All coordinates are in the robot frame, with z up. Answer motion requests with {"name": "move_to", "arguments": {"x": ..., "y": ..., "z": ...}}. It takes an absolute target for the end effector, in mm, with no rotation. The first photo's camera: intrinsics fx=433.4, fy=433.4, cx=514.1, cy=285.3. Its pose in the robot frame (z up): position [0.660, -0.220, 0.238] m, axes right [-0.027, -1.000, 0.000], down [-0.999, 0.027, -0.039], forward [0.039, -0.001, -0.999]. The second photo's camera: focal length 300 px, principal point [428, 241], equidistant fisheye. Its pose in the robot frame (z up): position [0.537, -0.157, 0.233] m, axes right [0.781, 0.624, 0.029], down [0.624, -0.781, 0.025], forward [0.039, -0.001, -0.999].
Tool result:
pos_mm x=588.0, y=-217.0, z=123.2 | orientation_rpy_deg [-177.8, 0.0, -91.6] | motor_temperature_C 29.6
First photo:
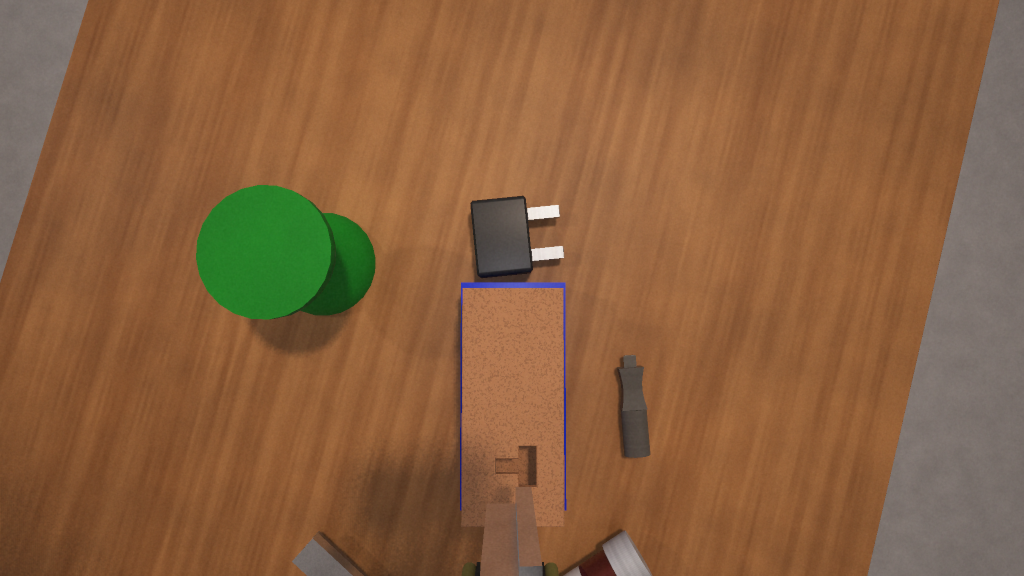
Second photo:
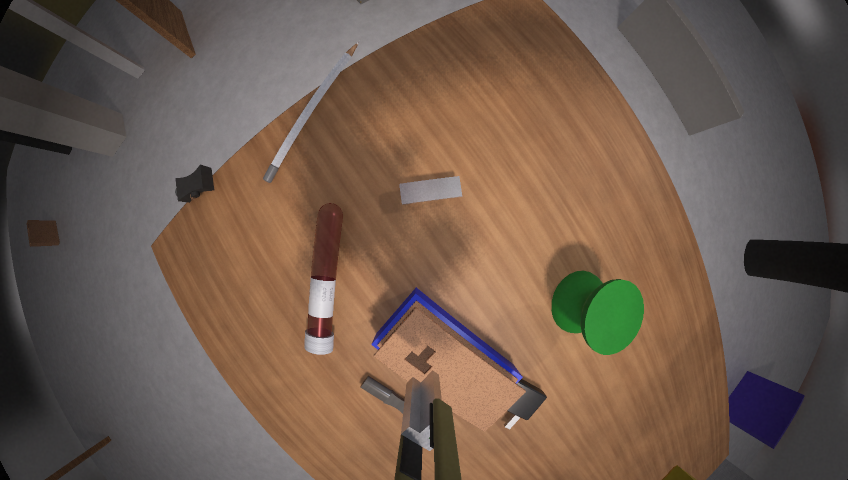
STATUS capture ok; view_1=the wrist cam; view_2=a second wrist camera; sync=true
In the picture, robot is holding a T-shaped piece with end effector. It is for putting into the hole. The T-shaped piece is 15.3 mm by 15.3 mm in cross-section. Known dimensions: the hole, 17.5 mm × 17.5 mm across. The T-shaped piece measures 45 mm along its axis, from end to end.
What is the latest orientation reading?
[-177.8, 0.0, -91.6]

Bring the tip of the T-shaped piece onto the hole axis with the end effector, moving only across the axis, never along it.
{"name": "move_to", "arguments": {"x": 588.3, "y": -219.6, "z": 123.2}}

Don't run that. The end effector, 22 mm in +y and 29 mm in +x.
{"name": "move_to", "arguments": {"x": 617.0, "y": -195.0, "z": 123.2}}
